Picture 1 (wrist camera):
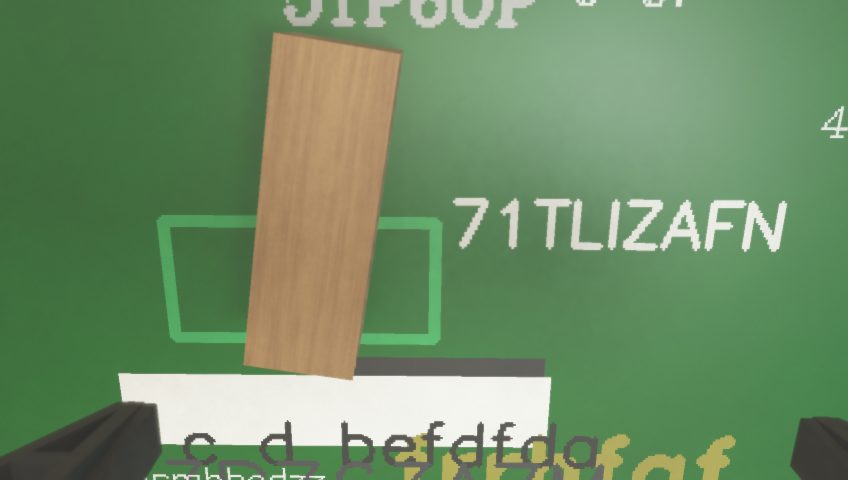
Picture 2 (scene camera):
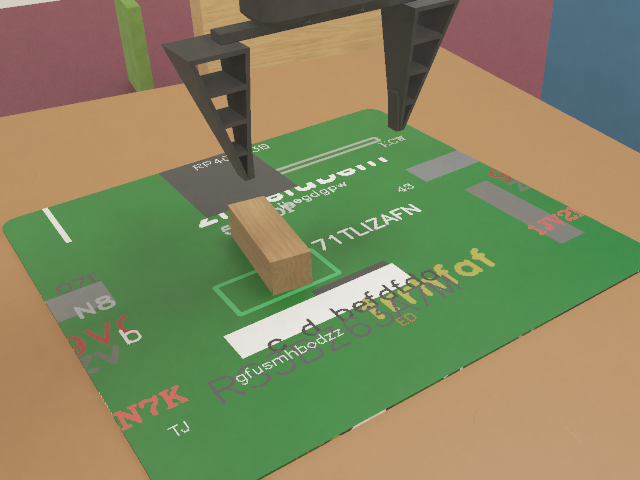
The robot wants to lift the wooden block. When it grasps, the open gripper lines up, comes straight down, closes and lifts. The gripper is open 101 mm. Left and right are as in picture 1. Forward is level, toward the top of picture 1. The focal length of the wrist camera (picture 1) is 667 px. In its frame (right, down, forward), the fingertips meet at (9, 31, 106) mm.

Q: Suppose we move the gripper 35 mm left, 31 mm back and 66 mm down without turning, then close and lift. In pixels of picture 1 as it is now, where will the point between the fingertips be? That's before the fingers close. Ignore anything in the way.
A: (324, 390)

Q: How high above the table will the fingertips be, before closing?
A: 9 mm

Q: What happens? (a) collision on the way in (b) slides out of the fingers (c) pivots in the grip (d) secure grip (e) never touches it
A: e

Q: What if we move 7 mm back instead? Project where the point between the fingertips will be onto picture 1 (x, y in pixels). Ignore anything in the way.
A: (479, 469)
